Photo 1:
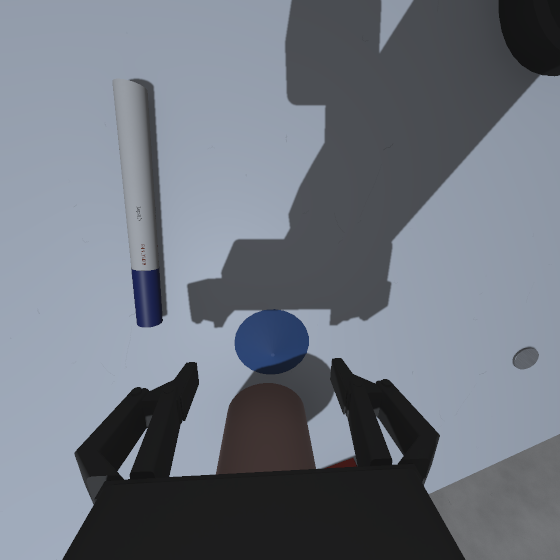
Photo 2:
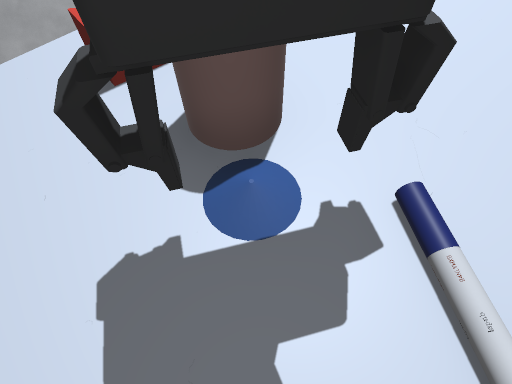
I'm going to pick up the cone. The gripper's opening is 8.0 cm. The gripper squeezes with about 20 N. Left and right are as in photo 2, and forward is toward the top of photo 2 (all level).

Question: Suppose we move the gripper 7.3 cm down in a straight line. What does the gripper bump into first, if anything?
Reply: The table
